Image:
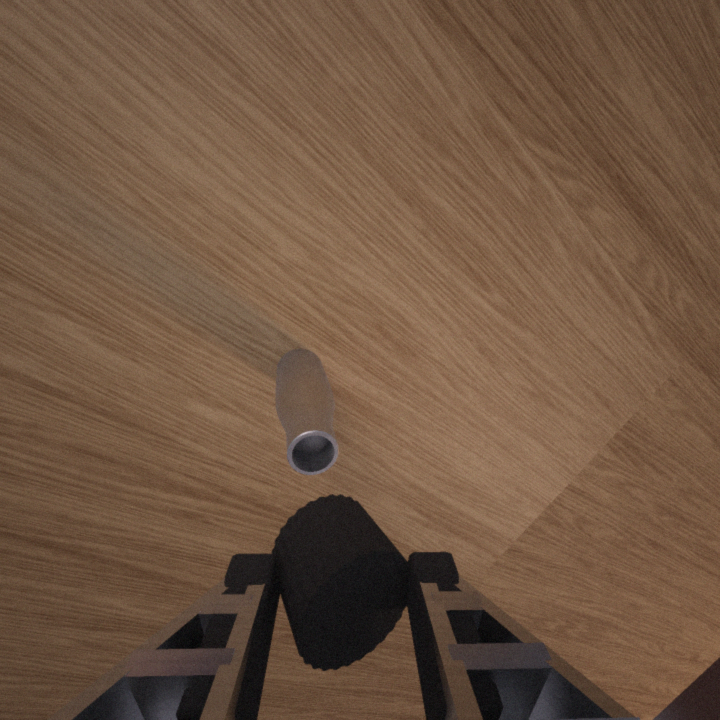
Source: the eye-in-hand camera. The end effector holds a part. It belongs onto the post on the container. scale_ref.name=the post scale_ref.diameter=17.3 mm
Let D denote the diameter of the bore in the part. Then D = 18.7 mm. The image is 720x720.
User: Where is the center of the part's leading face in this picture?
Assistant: (322, 541)
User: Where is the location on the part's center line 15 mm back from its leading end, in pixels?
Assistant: (351, 594)
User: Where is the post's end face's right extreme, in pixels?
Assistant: (338, 448)
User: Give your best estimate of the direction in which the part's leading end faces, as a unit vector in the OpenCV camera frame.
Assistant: [-0.46, -0.19, 0.87]
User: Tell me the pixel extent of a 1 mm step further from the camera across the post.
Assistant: 2.5
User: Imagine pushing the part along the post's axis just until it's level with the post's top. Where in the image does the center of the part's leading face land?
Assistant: (310, 458)
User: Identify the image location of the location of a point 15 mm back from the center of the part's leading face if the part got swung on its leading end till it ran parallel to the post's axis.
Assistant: (332, 607)
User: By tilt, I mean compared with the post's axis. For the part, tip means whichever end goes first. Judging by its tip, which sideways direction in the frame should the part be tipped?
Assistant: Right
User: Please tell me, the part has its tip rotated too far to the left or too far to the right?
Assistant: Too far to the left.
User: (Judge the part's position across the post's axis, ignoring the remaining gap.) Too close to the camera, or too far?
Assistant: Too far.
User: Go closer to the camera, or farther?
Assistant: Closer.
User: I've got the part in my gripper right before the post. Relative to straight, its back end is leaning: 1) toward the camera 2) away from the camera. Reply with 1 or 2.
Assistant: 1
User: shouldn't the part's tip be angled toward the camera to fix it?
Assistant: yes
